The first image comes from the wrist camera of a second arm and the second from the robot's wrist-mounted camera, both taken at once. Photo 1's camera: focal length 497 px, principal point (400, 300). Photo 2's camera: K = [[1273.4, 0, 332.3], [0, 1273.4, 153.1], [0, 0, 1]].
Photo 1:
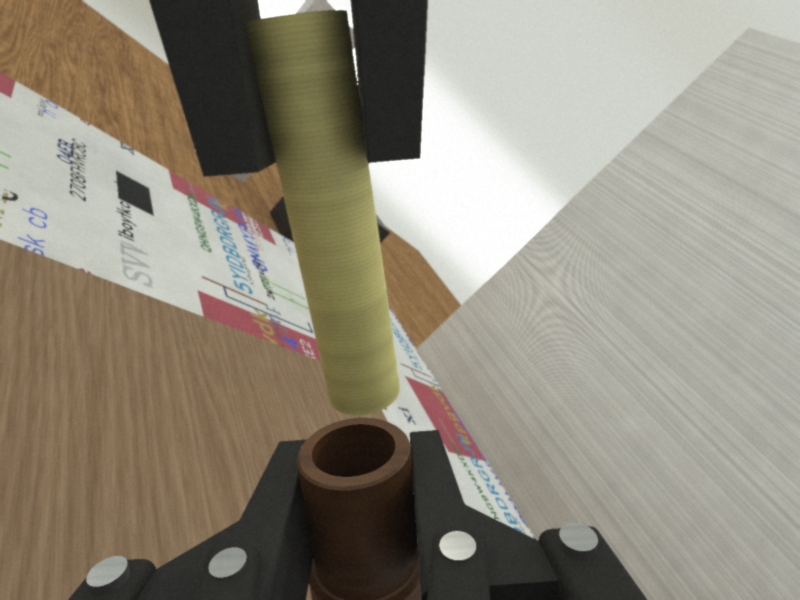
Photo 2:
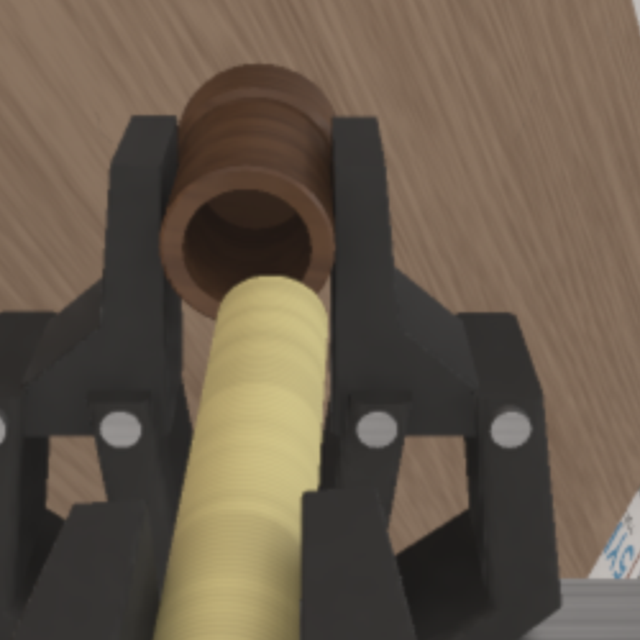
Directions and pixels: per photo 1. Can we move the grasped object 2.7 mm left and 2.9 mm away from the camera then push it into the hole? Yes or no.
No. Swing the grasped object's tail end 3.4° right and 6.8° away from the camera, pivoting on its leading end. Then make that move, and guide it straight in.
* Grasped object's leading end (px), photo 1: (364, 391)
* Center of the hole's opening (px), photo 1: (353, 448)
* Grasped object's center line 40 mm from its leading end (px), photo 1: (314, 114)
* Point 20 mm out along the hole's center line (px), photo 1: (340, 338)
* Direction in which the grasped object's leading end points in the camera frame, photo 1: [0.11, 0.88, 0.46]
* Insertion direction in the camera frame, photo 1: [0.07, 0.94, 0.35]
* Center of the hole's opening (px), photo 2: (247, 249)
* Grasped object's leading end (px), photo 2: (272, 322)
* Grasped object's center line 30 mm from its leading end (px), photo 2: (244, 542)
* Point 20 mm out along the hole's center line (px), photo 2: (236, 337)
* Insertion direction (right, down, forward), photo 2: [-0.02, -0.33, 0.94]
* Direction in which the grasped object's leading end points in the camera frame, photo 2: [0.03, -0.45, 0.89]
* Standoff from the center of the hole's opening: 12.0 mm
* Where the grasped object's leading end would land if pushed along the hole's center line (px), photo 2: (275, 271)
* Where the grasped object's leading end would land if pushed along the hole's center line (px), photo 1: (371, 456)
